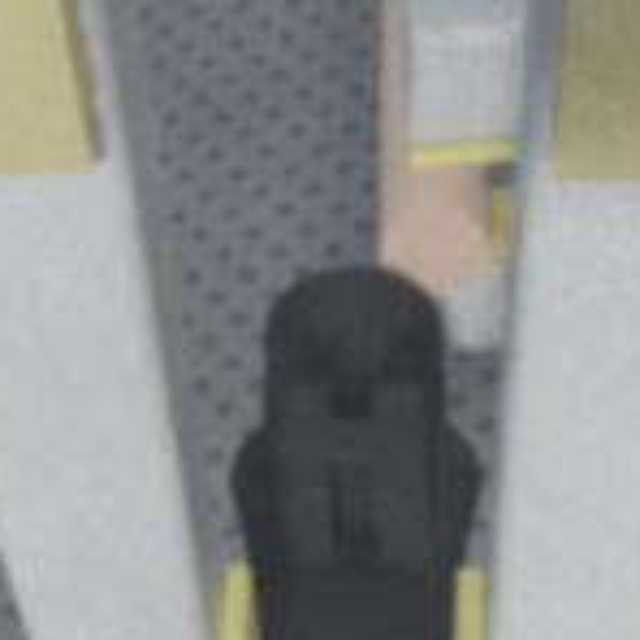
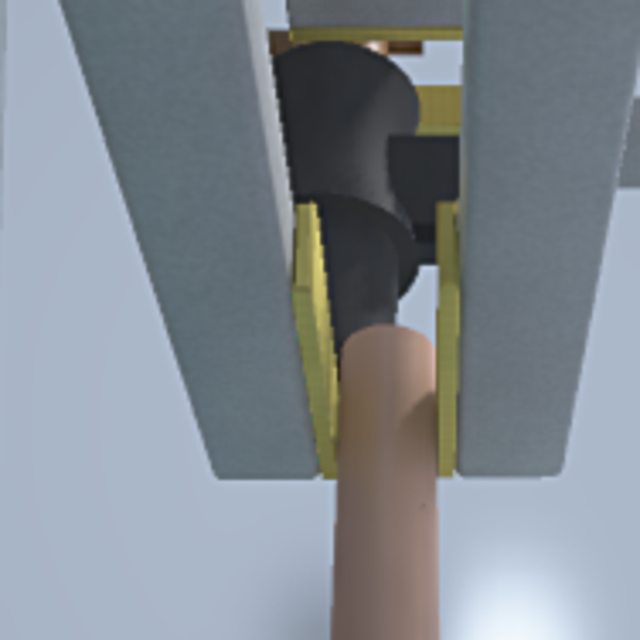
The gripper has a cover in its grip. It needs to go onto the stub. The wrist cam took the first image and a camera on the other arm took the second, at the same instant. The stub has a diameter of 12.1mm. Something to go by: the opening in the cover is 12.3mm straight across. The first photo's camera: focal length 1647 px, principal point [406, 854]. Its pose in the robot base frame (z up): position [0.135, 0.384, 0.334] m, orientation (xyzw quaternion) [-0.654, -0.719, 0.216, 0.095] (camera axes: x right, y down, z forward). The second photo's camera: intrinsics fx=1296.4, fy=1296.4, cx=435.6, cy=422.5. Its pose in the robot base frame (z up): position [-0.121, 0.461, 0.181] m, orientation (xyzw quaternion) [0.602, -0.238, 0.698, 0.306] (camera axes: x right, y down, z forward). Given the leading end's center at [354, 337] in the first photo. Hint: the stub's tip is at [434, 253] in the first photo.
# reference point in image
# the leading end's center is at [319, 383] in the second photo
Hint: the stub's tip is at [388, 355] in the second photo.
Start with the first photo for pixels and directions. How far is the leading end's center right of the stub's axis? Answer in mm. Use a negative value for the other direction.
-9
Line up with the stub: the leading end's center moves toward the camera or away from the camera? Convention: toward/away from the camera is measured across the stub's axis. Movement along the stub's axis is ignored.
toward
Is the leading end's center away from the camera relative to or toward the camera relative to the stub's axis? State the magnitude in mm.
away, 10 mm
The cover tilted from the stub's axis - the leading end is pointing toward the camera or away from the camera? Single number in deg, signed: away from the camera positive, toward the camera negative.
0
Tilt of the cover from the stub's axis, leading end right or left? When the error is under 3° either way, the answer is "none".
none
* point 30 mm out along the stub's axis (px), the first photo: [436, 461]
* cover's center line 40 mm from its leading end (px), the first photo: [358, 620]
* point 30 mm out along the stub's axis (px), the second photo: [390, 192]
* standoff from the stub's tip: 3 mm
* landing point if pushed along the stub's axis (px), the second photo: [318, 399]
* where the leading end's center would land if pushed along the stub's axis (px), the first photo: [354, 320]
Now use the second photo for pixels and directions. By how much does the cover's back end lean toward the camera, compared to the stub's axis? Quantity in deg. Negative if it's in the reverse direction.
2
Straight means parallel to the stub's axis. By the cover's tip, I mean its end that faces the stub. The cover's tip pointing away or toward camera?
away
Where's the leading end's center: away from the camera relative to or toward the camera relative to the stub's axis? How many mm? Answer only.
away, 10 mm
